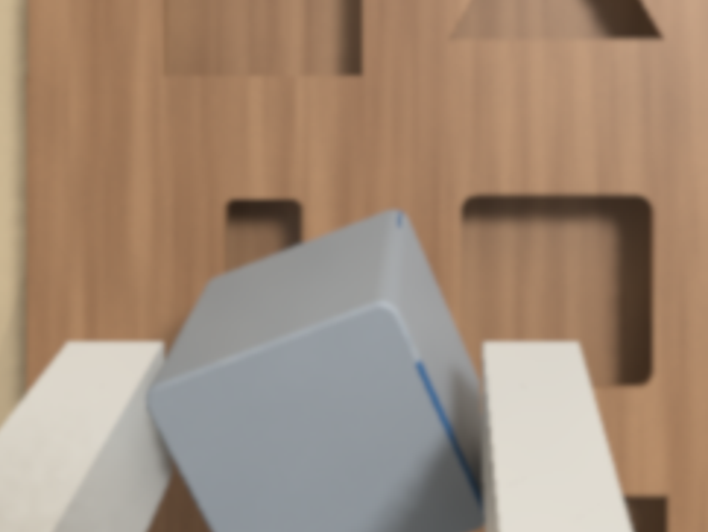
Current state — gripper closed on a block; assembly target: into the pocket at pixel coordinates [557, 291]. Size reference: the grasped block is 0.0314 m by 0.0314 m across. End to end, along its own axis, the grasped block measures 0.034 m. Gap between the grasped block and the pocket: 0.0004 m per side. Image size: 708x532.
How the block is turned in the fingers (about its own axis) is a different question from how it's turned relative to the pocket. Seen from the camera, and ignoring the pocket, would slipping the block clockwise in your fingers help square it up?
Yes

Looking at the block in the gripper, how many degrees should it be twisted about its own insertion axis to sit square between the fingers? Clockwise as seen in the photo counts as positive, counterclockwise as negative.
22.1°

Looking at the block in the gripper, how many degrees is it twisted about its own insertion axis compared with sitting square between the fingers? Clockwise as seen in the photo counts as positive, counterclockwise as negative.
-22.1°

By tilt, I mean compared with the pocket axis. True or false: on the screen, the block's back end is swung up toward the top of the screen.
False

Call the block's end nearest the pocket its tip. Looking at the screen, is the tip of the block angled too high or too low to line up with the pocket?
Too high

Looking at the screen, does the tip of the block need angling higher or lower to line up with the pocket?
Lower

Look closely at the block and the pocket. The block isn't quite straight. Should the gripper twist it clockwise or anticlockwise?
clockwise

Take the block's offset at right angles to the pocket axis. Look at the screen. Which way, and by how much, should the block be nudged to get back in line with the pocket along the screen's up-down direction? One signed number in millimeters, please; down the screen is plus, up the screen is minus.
-4 mm

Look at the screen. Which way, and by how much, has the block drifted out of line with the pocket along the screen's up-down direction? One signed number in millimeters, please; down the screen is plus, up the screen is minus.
+4 mm

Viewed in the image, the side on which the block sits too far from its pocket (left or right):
Left
